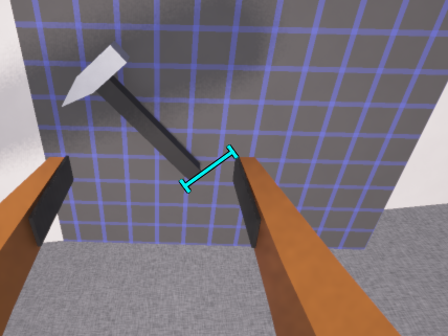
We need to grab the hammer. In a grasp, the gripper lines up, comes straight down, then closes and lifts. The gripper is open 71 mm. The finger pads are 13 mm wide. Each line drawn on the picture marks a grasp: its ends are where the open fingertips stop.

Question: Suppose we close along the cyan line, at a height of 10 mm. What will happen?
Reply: A finger catches its edge, and pushes it aside.
